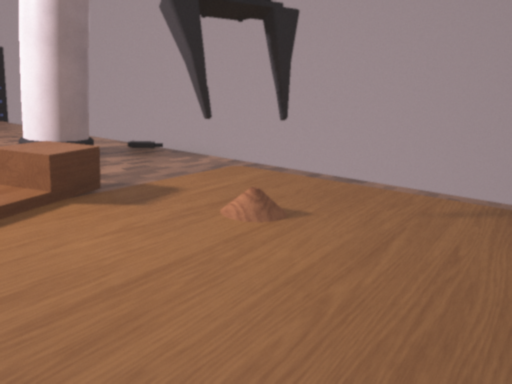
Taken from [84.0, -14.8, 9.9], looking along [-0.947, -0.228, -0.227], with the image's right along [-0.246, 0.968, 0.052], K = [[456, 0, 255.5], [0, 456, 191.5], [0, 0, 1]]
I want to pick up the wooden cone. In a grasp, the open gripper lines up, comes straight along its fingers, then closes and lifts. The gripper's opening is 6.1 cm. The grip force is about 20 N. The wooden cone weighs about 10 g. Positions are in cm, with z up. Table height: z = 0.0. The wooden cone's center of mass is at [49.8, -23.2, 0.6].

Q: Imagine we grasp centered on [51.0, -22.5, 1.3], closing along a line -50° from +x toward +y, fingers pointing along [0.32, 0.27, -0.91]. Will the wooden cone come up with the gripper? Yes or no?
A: No
